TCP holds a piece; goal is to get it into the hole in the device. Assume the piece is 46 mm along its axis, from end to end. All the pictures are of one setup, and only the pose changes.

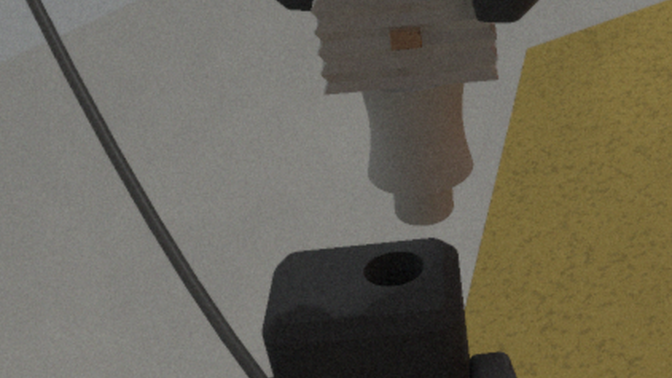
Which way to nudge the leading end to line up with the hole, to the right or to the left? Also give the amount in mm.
5.9 mm left

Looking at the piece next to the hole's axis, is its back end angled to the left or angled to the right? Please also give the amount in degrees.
1.8 deg right

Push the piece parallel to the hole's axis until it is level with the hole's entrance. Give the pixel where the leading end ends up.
[435, 291]

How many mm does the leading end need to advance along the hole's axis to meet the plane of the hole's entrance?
14.6 mm

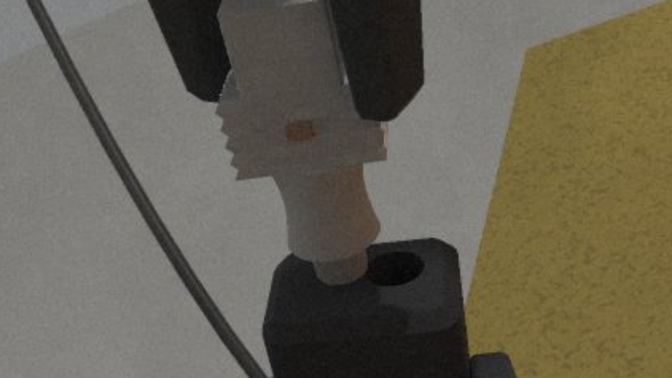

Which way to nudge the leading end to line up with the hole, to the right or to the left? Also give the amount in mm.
8.3 mm right

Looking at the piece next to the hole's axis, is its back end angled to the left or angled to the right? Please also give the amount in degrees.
1.8 deg left

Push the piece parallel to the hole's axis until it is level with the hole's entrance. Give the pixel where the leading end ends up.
[342, 271]

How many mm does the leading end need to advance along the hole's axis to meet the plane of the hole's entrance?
0.3 mm

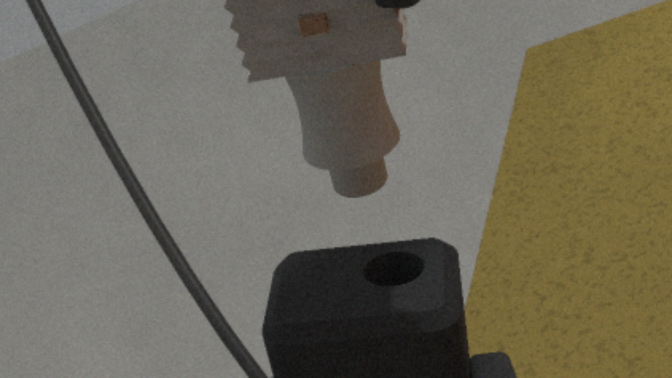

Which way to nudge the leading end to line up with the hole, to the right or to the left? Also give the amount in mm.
2.9 mm right

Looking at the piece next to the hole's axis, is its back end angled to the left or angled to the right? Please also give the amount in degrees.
3.3 deg left

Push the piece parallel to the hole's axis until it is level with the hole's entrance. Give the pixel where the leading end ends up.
[374, 259]

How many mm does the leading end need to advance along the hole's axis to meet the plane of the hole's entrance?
14.4 mm

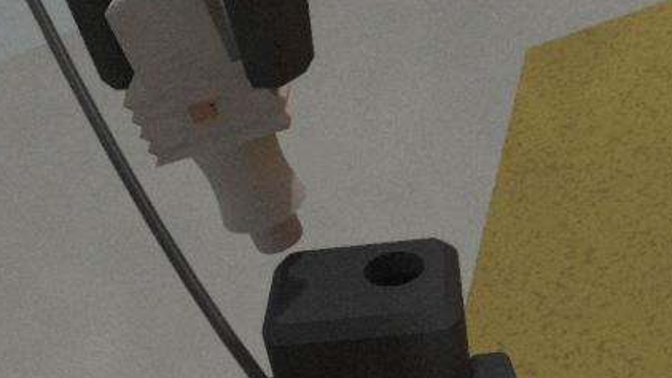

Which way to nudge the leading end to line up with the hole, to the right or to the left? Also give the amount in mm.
17.7 mm right

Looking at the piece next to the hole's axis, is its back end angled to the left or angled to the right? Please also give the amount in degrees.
10.4 deg left

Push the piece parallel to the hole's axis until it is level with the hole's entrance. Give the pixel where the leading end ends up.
[281, 243]

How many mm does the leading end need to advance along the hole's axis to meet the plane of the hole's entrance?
0.9 mm

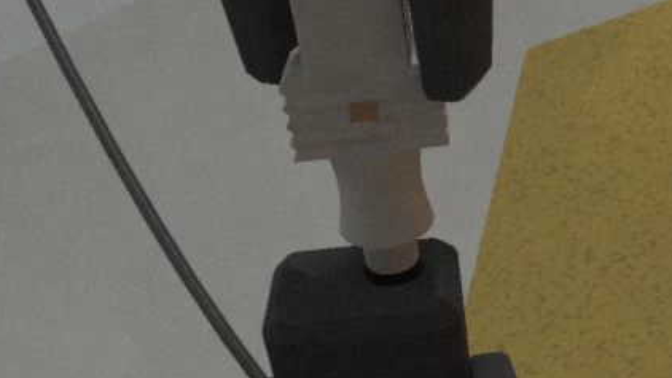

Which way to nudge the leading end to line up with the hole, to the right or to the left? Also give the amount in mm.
0.0 mm

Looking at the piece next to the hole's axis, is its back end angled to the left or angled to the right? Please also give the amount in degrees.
0.0 deg

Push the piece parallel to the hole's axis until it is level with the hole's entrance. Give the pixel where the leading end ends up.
[393, 268]

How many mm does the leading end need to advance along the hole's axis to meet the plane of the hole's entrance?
1.7 mm

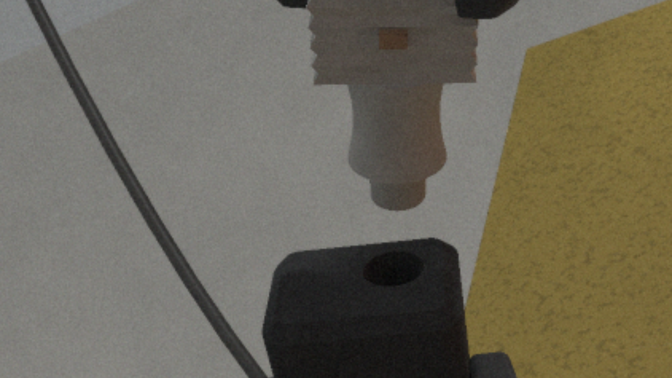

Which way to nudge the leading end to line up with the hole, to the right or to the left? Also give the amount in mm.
2.4 mm left

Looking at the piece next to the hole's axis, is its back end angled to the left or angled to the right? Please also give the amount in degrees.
6.1 deg right

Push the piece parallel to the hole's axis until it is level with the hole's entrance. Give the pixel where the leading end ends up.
[407, 259]

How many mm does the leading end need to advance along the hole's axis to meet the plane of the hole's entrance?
11.9 mm

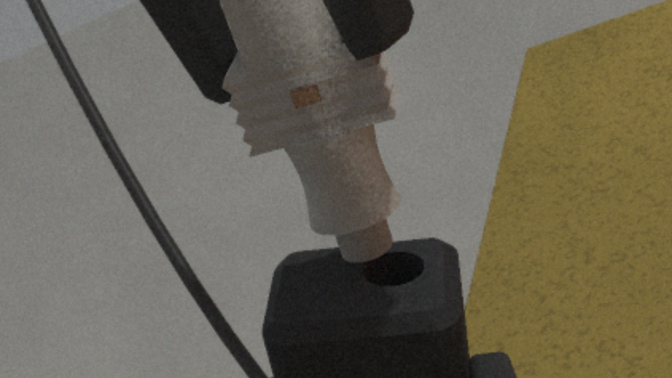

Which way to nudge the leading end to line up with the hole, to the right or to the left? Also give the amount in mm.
3.6 mm right

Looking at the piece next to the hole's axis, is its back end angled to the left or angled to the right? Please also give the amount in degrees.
8.0 deg left

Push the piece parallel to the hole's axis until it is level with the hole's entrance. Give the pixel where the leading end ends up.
[370, 264]

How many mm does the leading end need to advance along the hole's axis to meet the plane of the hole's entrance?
2.9 mm

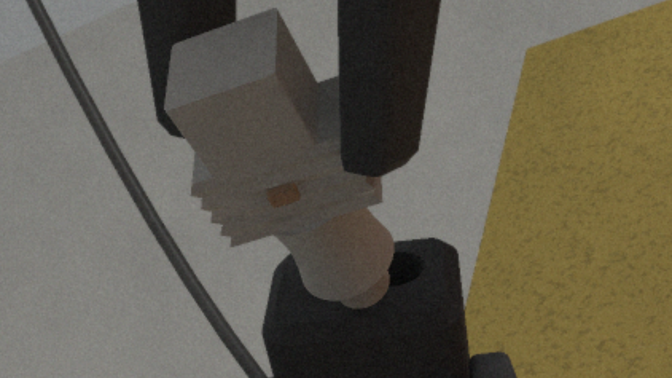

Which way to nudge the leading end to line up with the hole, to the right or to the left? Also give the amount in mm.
5.1 mm right

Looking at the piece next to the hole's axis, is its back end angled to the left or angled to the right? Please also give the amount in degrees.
14.6 deg left

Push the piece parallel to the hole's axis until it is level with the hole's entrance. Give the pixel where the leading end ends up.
[366, 299]

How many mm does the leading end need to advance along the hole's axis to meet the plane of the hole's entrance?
2.4 mm
